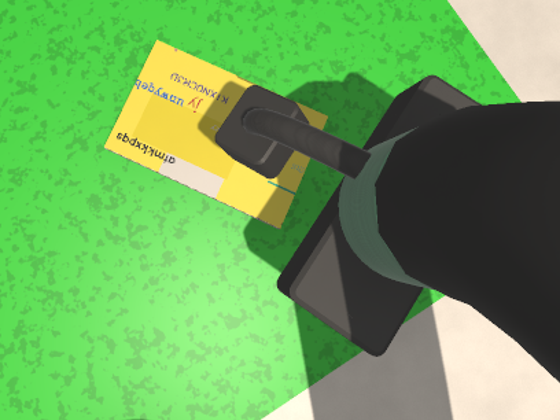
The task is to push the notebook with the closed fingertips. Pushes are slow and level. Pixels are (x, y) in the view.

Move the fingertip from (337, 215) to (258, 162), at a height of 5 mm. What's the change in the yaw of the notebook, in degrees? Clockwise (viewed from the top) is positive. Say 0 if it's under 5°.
0
